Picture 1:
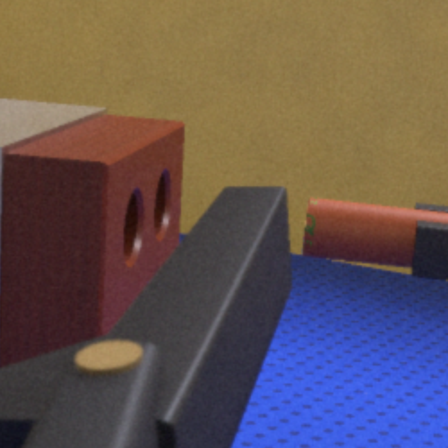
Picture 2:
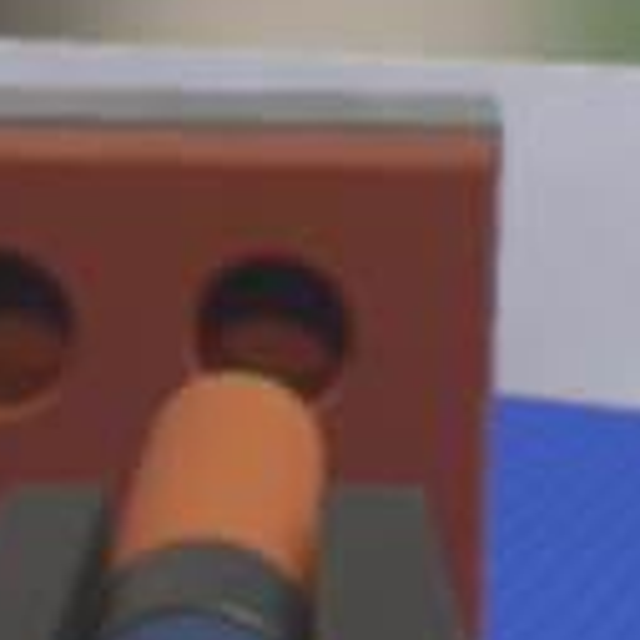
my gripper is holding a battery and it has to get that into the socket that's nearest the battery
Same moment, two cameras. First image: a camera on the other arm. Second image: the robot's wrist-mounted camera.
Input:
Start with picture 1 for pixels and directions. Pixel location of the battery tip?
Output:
(305, 226)
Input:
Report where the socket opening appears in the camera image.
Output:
(163, 205)
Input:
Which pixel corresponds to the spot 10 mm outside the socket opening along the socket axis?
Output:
(205, 208)
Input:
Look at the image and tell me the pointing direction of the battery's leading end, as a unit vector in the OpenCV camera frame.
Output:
[-0.99, -0.11, -0.09]
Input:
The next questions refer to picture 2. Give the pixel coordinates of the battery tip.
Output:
(235, 457)
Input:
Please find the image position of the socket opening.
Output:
(269, 340)
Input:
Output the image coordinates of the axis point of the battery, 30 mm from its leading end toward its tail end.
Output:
(211, 592)
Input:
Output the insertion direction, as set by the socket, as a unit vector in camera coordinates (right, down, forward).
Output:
[0.05, -0.30, 0.95]
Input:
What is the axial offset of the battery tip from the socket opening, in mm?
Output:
34 mm
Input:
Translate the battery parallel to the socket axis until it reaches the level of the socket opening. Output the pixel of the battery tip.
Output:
(269, 363)
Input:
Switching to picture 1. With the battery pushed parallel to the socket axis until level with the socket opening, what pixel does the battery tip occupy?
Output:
(162, 214)
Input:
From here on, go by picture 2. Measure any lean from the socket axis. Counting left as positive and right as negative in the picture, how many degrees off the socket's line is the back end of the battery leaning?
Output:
-3°
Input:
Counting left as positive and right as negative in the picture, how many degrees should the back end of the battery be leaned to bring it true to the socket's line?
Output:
3°
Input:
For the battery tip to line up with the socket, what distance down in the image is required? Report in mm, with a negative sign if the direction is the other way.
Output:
-2
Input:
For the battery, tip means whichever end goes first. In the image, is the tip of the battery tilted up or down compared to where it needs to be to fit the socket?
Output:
up
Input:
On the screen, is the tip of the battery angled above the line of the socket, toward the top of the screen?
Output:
Yes
